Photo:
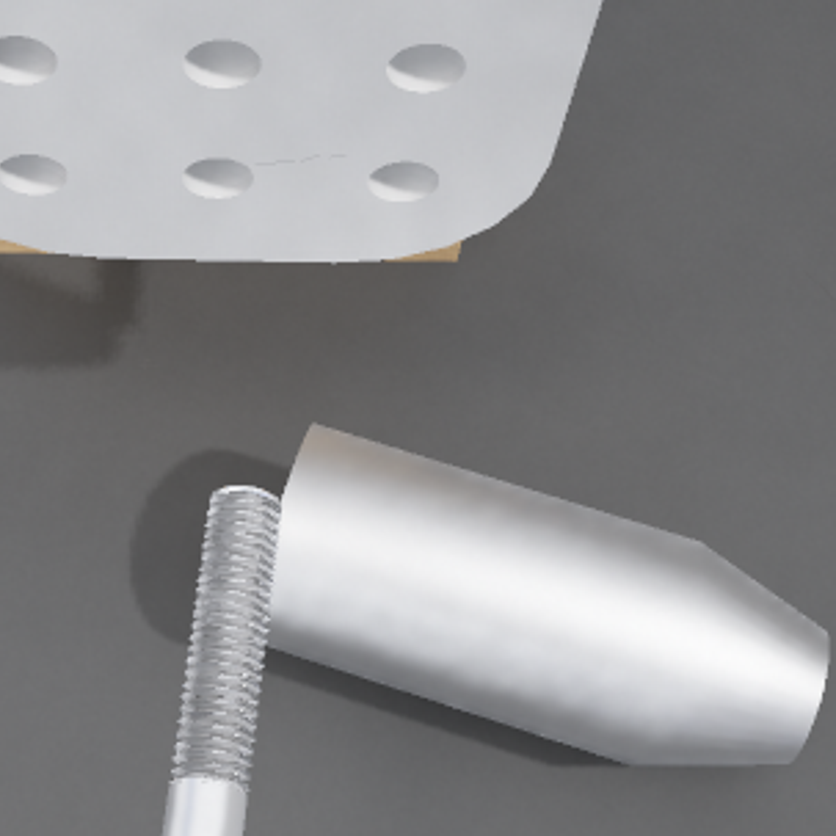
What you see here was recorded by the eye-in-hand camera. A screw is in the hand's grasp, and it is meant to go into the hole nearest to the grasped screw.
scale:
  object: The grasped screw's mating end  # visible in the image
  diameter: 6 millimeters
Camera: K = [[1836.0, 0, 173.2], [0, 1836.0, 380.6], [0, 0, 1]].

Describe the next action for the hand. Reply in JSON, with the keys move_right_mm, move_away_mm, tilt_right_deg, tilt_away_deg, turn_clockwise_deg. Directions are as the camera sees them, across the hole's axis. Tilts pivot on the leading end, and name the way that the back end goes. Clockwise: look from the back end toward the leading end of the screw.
{"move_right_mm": -2.4, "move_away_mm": -3.4, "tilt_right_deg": 7, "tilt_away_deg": 1, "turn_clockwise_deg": 0}
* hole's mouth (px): (222, 64)
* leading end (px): (246, 500)
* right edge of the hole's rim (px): (261, 64)
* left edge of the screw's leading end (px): (210, 496)
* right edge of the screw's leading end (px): (282, 504)
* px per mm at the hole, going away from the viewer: 7.0
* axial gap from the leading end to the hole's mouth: 0.0404 m
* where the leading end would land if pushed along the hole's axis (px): (248, 87)
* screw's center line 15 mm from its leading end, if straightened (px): (245, 682)
